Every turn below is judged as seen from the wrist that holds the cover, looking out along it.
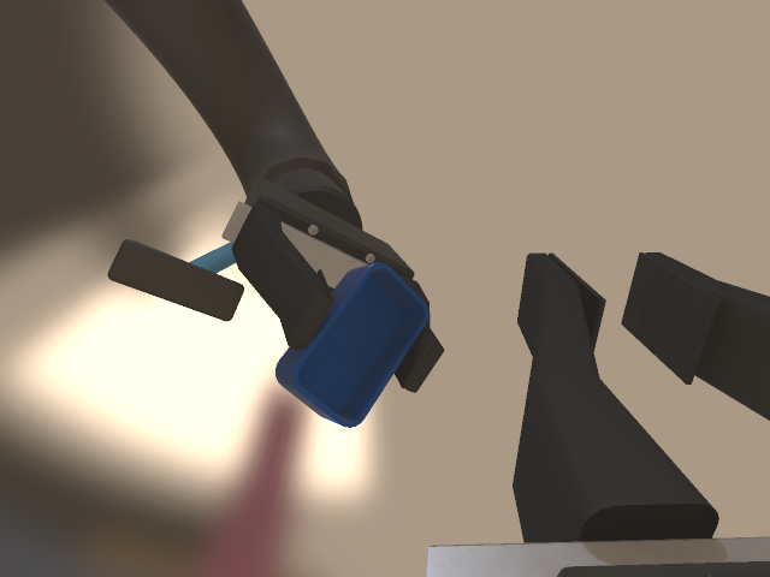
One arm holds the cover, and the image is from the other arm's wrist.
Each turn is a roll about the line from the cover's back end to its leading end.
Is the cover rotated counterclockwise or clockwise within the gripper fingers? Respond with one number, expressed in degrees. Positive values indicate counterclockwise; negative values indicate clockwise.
18

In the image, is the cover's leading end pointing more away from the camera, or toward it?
toward

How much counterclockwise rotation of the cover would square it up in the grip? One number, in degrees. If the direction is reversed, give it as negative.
-18
